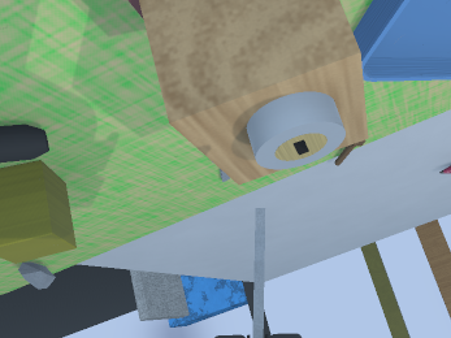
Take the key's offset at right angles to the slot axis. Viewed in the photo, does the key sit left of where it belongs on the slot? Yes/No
Yes
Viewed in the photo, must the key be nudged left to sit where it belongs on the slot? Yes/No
No
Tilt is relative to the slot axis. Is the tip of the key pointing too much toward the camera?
Yes
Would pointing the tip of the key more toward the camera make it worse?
Yes
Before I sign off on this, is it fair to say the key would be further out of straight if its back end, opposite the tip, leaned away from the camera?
Yes
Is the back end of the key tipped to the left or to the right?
left
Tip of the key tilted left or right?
Right
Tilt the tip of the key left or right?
Left
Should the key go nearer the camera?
Yes
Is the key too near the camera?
No
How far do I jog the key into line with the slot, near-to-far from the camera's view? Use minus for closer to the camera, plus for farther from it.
-3.0 mm
